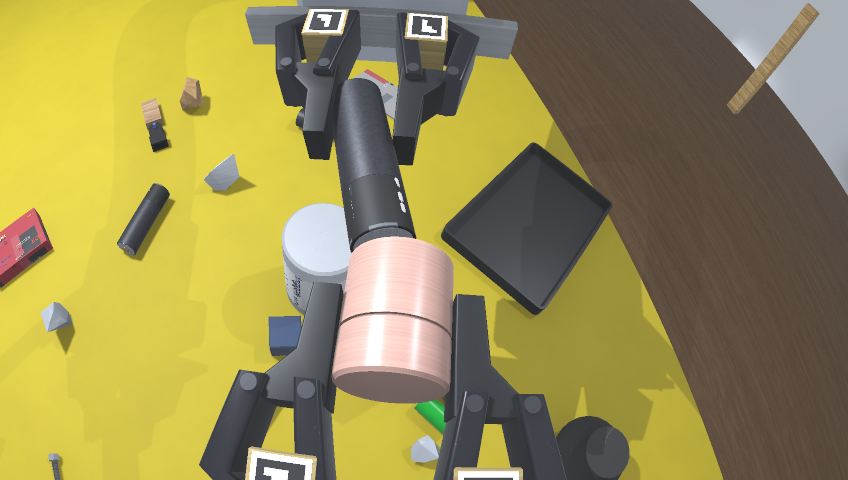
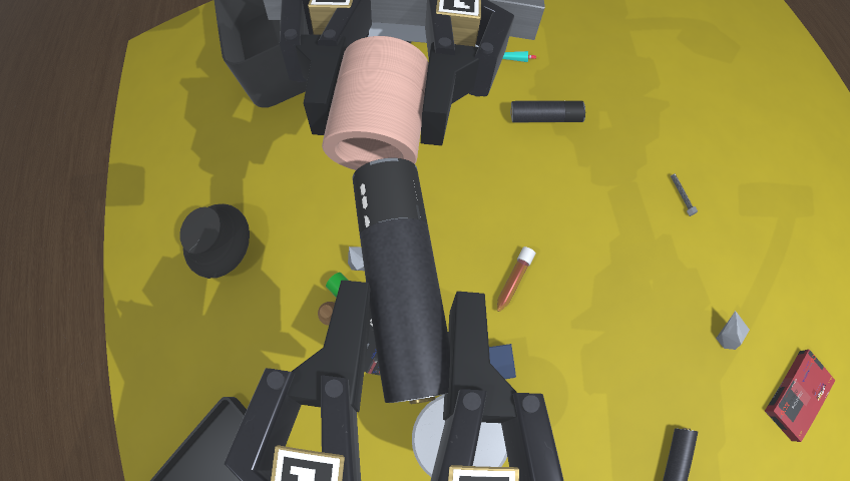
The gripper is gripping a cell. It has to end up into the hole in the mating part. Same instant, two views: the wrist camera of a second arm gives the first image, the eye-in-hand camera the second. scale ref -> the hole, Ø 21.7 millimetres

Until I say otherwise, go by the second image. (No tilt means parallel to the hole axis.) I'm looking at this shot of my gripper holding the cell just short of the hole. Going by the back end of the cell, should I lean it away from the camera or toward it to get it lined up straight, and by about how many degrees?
Away from the camera, 5°
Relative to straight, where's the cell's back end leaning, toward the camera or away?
It's leaning toward the camera.
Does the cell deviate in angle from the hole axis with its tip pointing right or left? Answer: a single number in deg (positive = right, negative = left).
-15
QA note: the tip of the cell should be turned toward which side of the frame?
Right
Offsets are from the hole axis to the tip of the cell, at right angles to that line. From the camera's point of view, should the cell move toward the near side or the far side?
Toward the far side.
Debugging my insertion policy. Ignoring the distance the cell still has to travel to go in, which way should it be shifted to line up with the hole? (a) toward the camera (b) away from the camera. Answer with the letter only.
b
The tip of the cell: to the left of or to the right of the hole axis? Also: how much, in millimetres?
Right, 6.0 mm
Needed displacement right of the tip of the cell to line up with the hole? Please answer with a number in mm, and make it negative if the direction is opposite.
-6.0
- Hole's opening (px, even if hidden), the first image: (401, 266)
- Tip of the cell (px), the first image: (383, 245)
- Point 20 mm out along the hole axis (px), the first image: (406, 214)
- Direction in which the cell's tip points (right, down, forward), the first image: [0.22, 0.84, -0.50]
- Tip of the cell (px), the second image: (384, 173)
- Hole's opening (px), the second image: (369, 154)
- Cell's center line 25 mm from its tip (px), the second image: (396, 247)
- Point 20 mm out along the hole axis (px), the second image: (359, 211)
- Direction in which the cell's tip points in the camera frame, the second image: [-0.17, -0.93, 0.31]
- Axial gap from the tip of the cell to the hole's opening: 6.5 mm
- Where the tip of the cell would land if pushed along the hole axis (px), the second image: (387, 155)
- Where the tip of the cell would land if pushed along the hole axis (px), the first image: (381, 263)
